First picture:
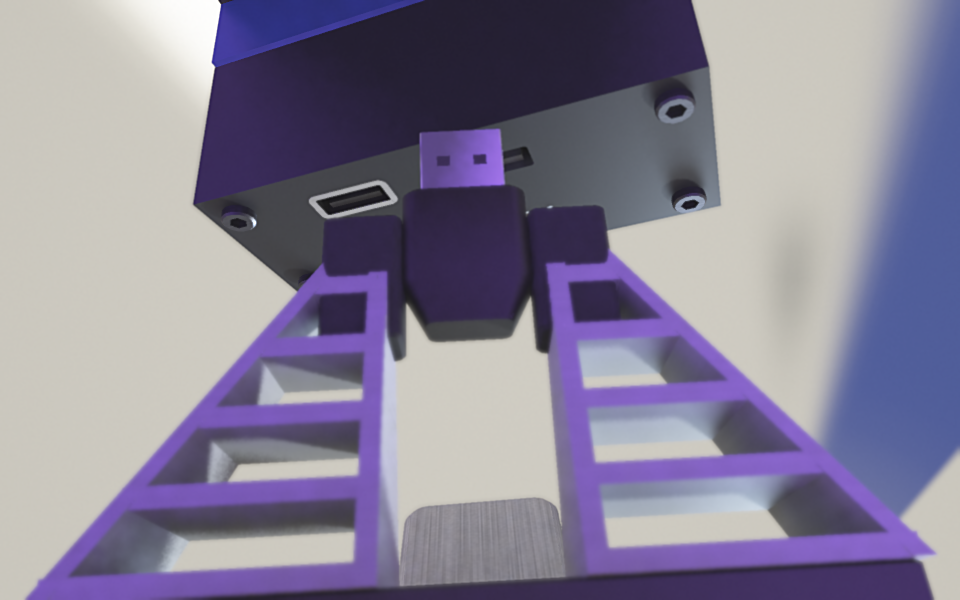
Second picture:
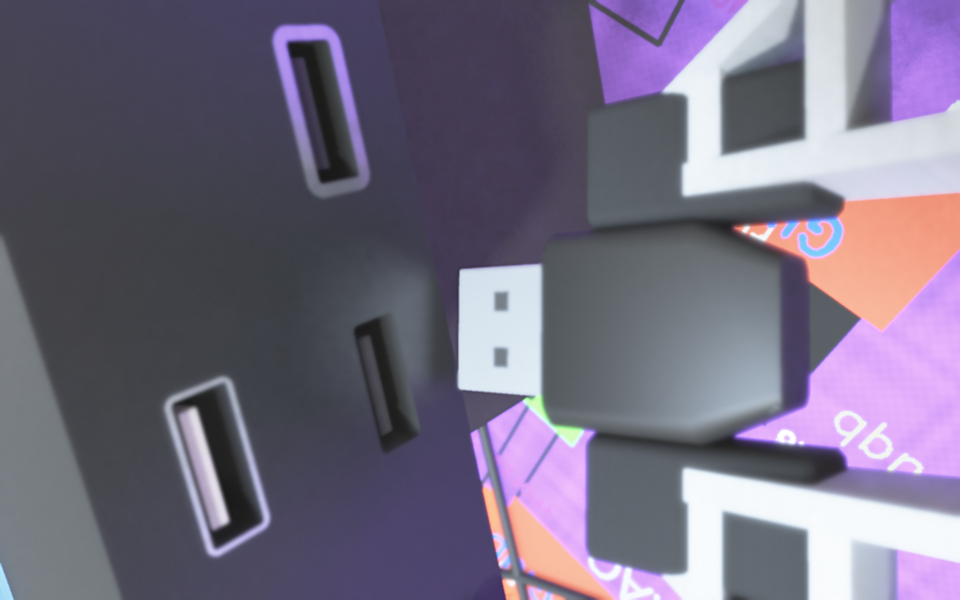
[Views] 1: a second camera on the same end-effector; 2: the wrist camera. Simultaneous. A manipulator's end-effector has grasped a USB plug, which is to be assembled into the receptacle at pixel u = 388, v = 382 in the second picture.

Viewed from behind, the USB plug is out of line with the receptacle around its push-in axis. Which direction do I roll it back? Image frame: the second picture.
Counterclockwise

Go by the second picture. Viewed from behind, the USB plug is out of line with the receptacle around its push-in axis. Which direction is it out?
Clockwise

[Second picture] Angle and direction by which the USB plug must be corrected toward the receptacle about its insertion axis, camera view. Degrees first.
18° counterclockwise

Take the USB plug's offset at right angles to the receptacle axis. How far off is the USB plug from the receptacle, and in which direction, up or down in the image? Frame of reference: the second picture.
6 mm up

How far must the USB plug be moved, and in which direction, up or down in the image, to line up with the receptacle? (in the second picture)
6 mm down

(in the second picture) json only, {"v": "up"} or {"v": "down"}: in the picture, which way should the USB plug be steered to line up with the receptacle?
{"v": "down"}

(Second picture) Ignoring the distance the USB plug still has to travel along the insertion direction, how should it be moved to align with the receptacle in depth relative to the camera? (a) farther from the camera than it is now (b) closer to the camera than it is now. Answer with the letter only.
b

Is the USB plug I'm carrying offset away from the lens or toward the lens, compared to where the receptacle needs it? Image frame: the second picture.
It's offset away from the lens.
